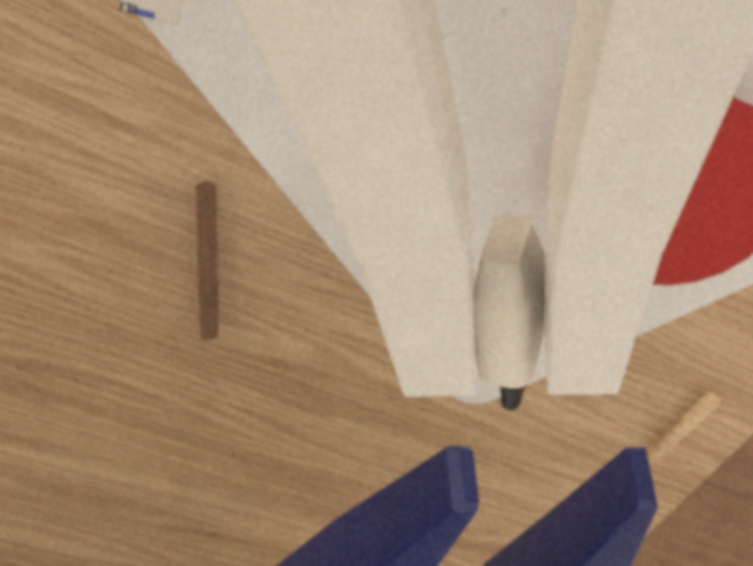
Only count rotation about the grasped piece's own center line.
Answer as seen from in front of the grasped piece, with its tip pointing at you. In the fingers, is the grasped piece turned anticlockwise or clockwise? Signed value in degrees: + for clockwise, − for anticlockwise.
-13
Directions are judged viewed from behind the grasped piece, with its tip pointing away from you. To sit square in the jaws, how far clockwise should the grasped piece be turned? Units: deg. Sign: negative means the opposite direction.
-13
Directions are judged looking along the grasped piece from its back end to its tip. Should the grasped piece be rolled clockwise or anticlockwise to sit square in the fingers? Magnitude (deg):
anticlockwise, 13°
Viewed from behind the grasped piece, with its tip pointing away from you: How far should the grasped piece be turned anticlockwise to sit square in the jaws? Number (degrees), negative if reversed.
13
